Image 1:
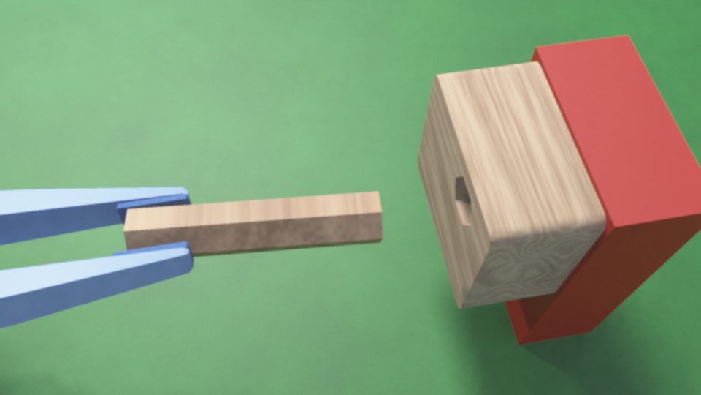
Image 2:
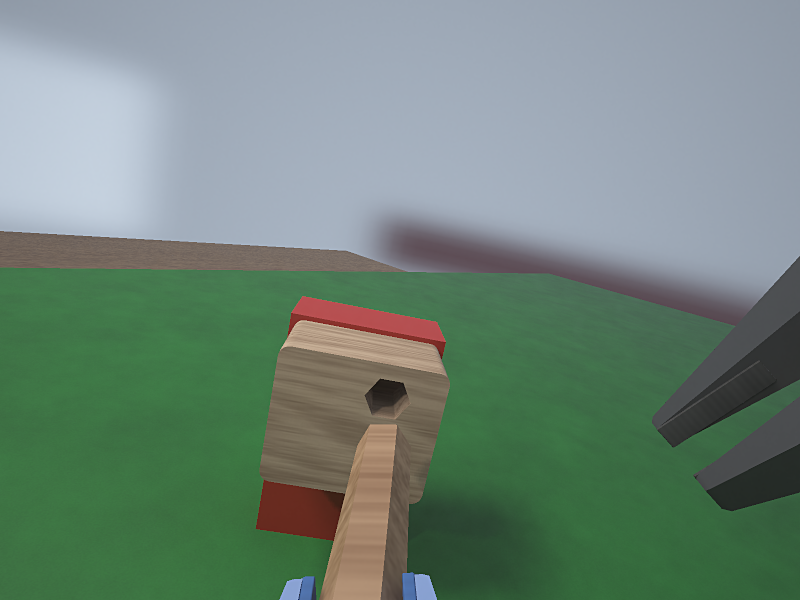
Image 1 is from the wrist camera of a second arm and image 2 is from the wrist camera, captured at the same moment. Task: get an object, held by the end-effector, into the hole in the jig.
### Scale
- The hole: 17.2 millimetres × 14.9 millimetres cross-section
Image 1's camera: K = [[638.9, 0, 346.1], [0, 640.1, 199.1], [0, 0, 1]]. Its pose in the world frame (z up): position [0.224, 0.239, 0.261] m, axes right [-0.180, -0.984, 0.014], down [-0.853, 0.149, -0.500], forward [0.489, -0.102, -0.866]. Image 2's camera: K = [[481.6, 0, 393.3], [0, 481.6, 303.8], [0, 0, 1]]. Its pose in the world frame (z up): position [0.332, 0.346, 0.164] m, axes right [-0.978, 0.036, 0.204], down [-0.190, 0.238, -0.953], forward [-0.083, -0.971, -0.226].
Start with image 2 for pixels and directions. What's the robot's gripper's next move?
Swing the object's back end 5 degrees right, pivoting on its tip. Roll it 13 degrees clockwise, as seen from its back end. Shift the object 1.9 mm right and 3.8 mm to the near side. Then guide it straight in.
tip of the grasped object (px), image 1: (379, 217)
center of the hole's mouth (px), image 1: (462, 200)
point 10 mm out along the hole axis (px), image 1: (431, 205)
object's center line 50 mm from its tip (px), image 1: (216, 229)
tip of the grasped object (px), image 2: (383, 446)
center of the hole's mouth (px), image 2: (387, 399)
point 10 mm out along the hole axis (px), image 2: (388, 411)
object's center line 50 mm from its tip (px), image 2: (367, 564)
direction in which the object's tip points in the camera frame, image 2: [0.05, -0.22, 0.97]
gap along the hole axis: 25.8 mm
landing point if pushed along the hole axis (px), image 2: (382, 409)
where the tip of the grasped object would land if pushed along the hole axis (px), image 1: (459, 204)
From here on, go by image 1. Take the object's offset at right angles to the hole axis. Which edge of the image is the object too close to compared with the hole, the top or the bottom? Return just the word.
bottom
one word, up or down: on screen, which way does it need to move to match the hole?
up
